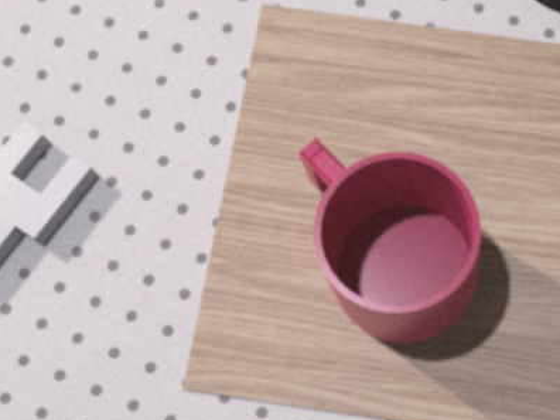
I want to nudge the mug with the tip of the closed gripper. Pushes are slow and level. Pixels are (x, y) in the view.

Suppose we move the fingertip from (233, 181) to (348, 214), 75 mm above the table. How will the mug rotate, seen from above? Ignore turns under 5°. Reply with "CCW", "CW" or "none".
none
